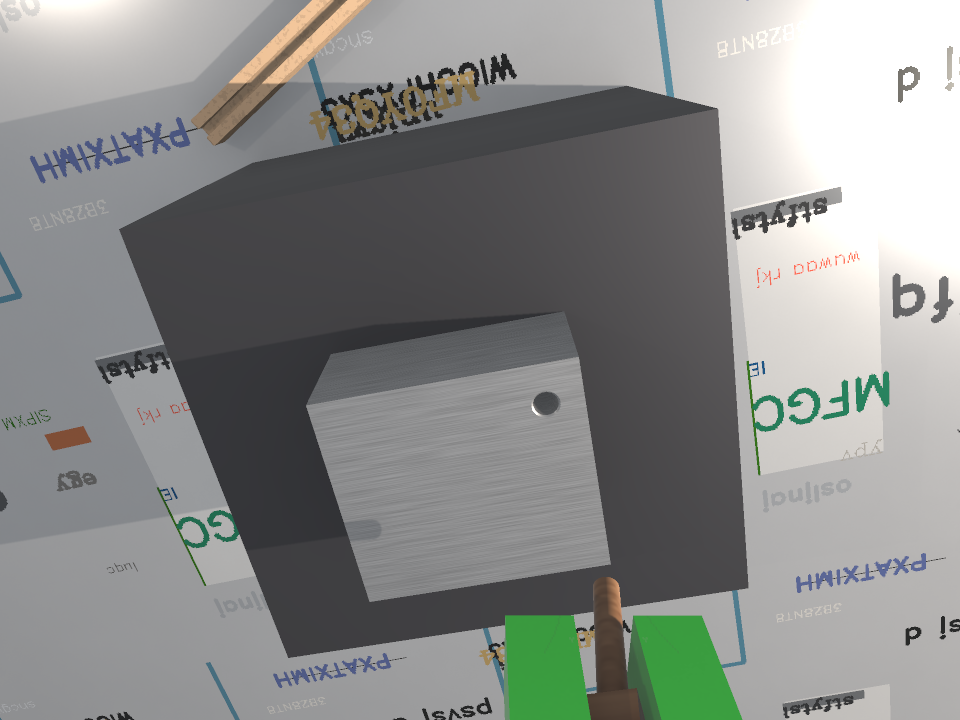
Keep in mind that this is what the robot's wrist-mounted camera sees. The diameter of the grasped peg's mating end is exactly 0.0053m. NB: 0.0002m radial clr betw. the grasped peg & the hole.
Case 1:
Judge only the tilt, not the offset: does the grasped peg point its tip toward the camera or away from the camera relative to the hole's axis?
Away
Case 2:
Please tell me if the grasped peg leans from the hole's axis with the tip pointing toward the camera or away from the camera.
Away
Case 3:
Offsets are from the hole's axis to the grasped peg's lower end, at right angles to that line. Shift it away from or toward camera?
Toward
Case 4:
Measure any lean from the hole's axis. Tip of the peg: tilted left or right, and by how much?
Right by 6°
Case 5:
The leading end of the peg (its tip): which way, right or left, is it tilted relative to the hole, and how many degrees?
Right, 6°
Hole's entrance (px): (546, 404)
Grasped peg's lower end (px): (606, 587)
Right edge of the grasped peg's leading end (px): (619, 586)
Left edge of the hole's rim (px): (533, 407)
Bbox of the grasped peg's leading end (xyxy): [592, 576, 619, 598]
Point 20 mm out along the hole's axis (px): (554, 449)
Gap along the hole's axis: 29.3 mm
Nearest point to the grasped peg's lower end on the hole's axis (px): (559, 474)
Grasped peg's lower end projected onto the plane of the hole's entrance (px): (586, 504)
